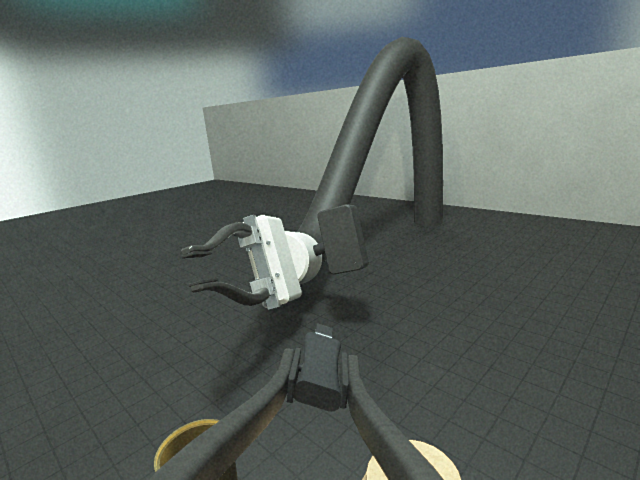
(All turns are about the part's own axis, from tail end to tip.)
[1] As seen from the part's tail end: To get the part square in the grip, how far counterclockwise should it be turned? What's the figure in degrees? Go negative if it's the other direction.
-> 12
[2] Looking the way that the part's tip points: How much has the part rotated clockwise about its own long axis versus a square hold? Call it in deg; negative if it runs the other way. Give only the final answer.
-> 12
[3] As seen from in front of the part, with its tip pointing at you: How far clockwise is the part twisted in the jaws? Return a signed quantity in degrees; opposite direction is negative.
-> -12
